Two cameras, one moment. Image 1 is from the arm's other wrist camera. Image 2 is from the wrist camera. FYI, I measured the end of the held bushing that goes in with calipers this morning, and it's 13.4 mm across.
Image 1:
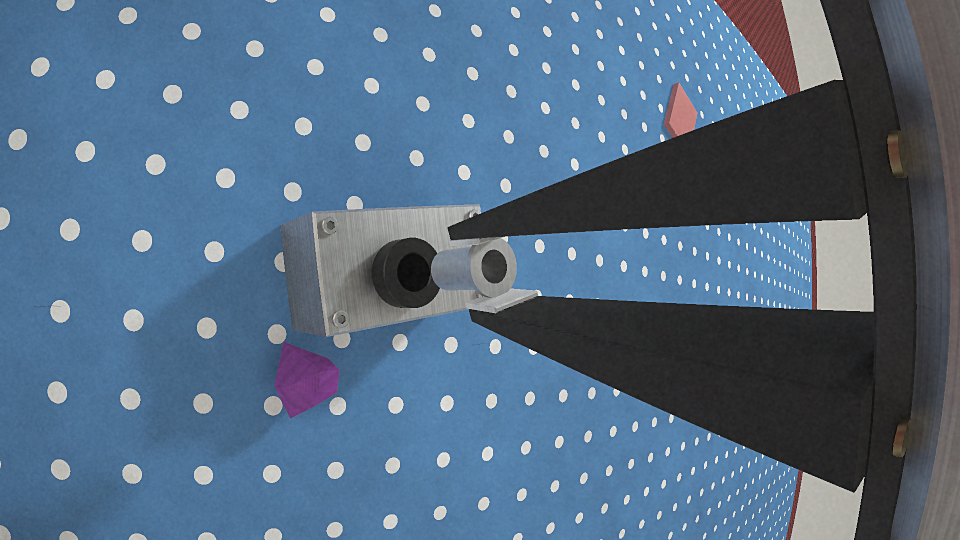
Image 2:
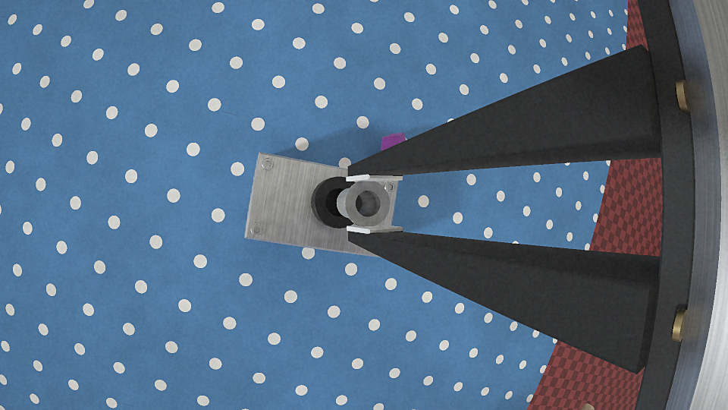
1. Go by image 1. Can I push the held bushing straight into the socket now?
Yes. It's lined up and straight, so push it straight in.
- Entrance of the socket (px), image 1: (414, 272)
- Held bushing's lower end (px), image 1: (447, 270)
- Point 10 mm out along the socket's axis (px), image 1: (430, 271)
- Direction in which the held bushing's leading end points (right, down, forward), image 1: [-0.64, 0.04, 0.77]
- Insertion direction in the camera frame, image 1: [-0.64, 0.04, 0.77]
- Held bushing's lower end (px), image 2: (351, 203)
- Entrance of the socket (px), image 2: (339, 202)
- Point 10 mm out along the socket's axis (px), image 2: (345, 202)
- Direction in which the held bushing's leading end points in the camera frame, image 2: [-0.31, -0.02, 0.95]
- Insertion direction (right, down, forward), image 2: [-0.31, -0.01, 0.95]
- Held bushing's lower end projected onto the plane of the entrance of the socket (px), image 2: (339, 202)
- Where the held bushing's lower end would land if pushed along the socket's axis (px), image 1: (414, 272)
